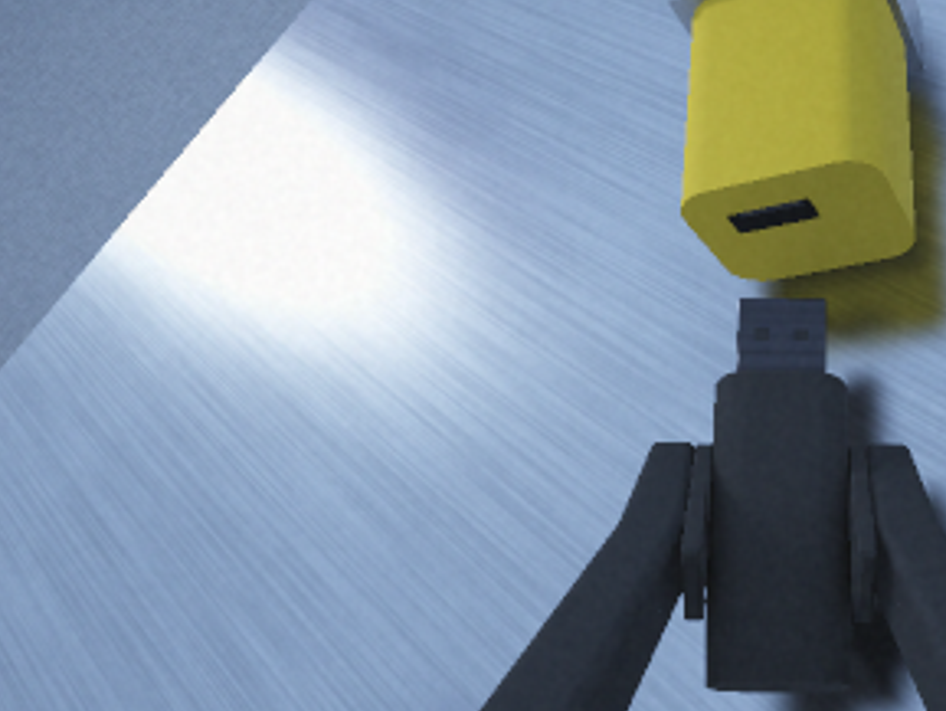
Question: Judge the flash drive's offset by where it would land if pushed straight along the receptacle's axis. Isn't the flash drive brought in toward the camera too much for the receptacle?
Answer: No
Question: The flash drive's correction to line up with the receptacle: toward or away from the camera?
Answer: Toward
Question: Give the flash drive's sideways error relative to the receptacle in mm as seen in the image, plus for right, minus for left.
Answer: +1 mm
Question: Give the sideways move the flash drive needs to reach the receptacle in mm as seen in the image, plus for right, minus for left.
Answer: -1 mm
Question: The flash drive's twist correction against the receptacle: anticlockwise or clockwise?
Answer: The twist correction is anticlockwise.
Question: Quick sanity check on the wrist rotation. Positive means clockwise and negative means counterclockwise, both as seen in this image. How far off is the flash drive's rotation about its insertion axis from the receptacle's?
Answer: 21.9°
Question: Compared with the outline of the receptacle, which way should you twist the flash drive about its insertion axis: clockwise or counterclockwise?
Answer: Twist it counterclockwise.
